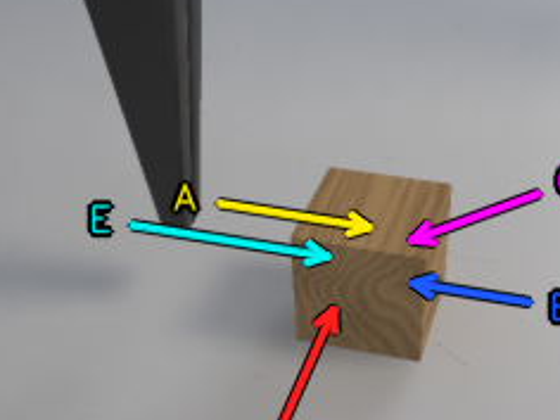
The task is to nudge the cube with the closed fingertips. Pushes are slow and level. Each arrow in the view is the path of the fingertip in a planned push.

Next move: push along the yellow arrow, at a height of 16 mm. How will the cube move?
It slides, and turns clockwise by about 20° (seen from above).
